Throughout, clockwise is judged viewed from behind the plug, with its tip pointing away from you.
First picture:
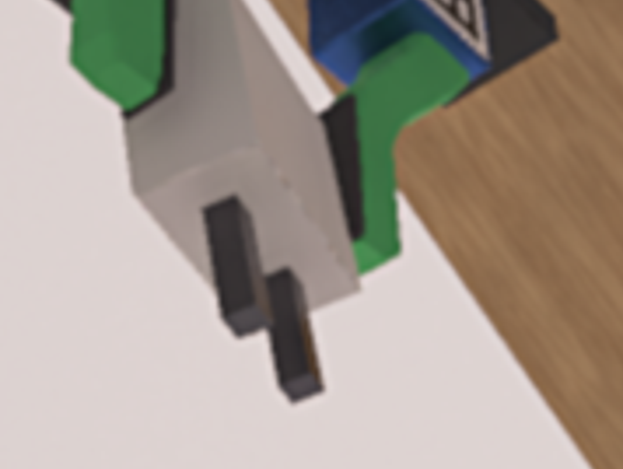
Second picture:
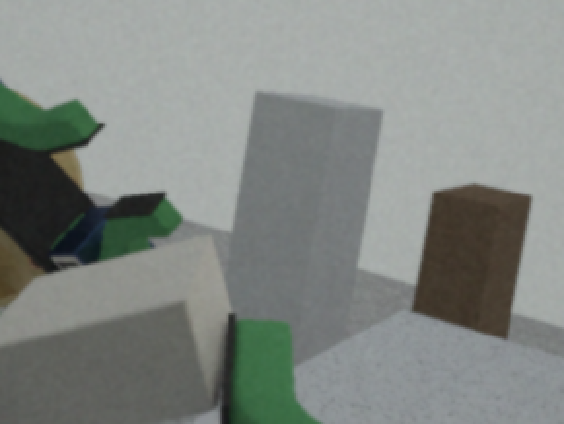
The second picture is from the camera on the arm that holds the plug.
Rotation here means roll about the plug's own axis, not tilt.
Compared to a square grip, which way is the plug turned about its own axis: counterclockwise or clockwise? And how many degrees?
17° counterclockwise
